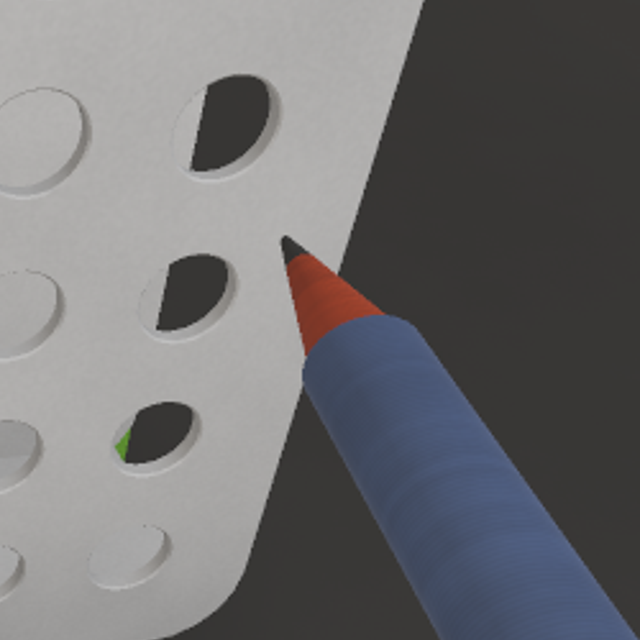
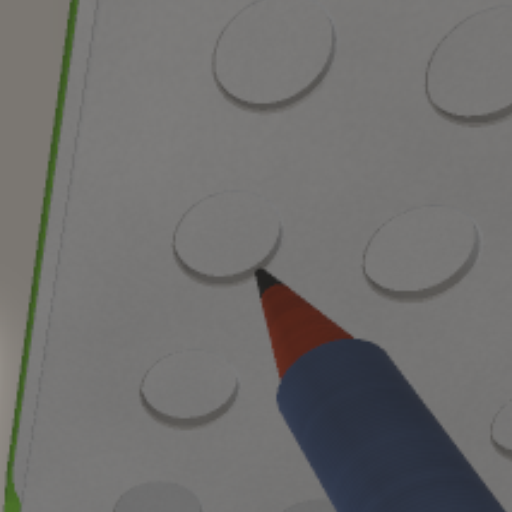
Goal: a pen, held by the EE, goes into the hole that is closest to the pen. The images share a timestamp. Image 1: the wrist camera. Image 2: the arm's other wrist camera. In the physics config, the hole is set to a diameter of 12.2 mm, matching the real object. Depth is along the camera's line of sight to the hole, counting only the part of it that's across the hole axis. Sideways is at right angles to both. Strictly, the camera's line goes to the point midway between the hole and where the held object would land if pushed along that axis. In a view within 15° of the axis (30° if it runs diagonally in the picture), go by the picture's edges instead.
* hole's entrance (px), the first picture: (226, 130)
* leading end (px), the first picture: (285, 240)
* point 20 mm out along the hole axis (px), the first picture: (319, 217)
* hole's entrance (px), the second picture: (228, 240)
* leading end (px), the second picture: (259, 272)
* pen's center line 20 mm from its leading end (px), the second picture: (329, 378)
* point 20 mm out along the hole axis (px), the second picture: (249, 326)
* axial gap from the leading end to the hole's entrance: 16.3 mm
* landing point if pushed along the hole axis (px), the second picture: (240, 205)
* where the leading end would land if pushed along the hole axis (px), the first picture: (214, 168)

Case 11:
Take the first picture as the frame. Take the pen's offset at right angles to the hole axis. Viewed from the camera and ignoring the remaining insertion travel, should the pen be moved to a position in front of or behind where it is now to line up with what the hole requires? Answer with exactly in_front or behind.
in_front

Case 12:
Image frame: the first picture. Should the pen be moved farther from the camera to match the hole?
No

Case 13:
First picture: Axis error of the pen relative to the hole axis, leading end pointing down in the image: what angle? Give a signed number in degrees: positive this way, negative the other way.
-7

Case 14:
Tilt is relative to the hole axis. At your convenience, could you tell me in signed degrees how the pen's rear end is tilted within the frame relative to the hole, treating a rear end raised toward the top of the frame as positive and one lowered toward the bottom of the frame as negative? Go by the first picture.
-7°

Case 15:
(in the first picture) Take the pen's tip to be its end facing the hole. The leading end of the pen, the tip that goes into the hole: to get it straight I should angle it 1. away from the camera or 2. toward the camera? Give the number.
2
